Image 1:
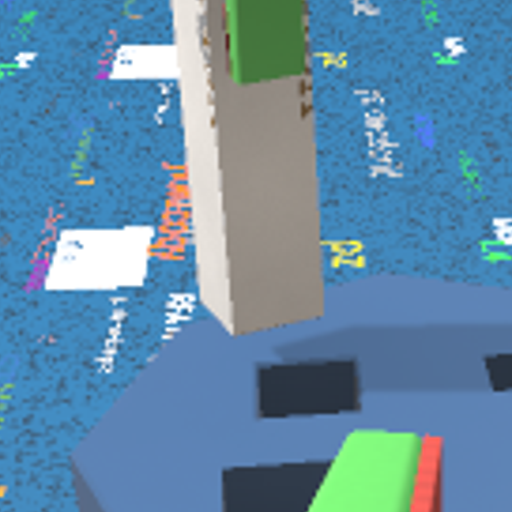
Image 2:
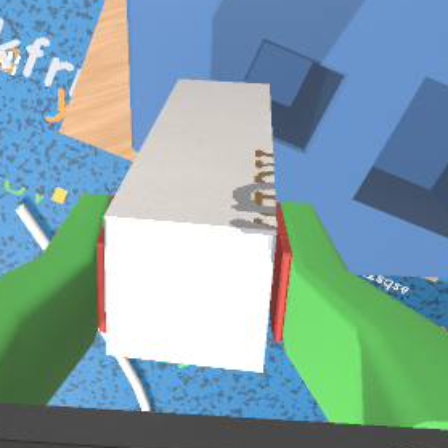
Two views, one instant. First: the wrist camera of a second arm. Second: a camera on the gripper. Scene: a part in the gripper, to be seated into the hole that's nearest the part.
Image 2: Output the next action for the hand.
Swing the part's rear end 3° to the right and 2° away from the viewer, pivoting on its leading end. Twist it 21° clockwise, as seen from its rear end. Shift the part 17.0 mm to the right. Then push it straight in.
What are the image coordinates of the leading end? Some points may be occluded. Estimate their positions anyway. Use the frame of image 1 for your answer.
(261, 309)
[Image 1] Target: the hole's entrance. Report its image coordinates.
(308, 386)
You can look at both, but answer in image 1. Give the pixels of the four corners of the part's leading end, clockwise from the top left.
(202, 301), (286, 283), (322, 316), (235, 336)
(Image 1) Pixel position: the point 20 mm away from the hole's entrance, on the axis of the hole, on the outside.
(303, 308)
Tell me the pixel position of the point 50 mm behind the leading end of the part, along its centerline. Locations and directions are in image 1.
(245, 96)
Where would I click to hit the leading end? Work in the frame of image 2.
(221, 124)
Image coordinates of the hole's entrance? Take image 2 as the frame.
(285, 98)
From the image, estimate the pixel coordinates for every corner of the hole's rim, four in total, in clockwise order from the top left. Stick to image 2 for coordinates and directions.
(265, 42), (345, 76), (304, 150), (228, 119)
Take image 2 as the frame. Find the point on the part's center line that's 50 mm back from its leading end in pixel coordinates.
(203, 212)
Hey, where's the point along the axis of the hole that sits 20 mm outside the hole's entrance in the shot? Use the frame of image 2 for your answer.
(294, 123)
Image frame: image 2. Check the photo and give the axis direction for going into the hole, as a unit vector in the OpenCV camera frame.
[0.08, -0.38, 0.92]
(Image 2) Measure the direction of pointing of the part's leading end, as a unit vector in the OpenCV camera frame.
[0.14, -0.36, 0.92]
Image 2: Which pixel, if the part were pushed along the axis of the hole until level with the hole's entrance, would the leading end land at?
(221, 108)
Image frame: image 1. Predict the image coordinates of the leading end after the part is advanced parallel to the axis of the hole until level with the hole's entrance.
(265, 356)
